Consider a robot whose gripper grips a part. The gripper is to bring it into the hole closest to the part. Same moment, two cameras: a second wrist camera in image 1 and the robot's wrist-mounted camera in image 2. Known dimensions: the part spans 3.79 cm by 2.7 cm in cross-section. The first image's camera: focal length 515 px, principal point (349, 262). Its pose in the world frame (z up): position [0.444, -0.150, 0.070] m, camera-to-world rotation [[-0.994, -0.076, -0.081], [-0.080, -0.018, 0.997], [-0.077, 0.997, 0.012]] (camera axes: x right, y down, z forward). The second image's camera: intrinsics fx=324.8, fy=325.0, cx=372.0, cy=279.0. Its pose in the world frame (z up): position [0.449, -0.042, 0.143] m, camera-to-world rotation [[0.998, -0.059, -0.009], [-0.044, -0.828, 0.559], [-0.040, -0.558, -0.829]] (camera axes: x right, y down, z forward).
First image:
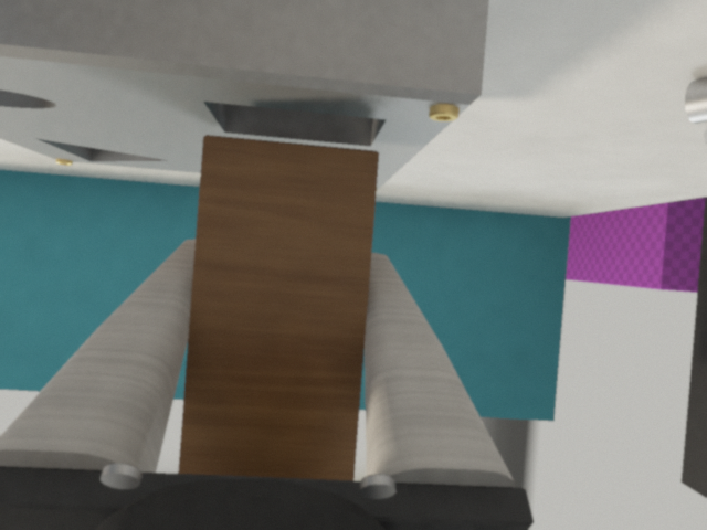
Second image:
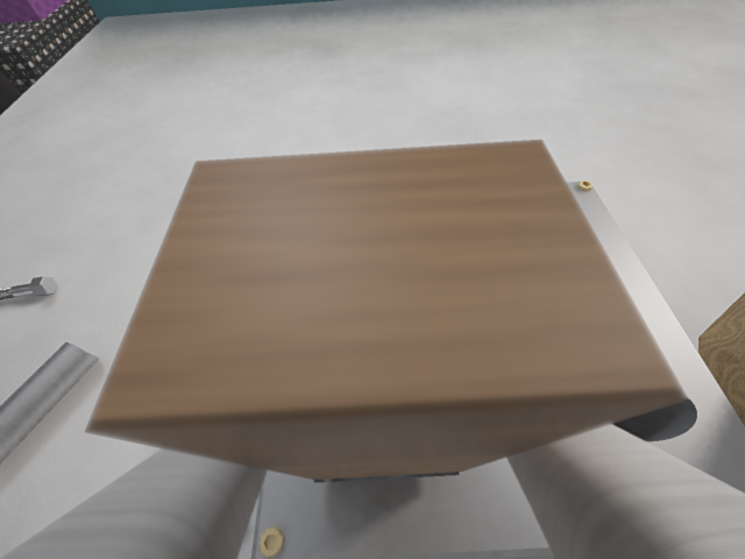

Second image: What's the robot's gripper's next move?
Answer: It's lined up and straight, so slide it straight in.
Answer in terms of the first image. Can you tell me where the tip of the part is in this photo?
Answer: (294, 154)
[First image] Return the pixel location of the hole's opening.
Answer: (297, 126)
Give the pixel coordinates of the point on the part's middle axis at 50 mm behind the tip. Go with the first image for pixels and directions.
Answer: (278, 360)
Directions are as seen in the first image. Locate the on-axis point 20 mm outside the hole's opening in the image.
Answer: (291, 209)
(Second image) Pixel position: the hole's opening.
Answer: (383, 422)
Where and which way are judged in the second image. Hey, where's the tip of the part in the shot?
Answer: (383, 418)
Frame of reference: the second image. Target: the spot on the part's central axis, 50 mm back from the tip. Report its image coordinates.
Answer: (379, 352)
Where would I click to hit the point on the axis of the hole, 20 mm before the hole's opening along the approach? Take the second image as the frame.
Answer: (382, 406)
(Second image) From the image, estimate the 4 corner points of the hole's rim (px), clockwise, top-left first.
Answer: (318, 377), (442, 371), (459, 475), (313, 482)
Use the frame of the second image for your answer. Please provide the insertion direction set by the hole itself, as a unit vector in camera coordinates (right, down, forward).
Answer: [0.04, 0.56, 0.83]
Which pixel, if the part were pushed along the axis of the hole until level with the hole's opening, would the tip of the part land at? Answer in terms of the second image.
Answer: (384, 423)
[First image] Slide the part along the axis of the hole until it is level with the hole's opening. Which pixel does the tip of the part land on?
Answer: (296, 126)
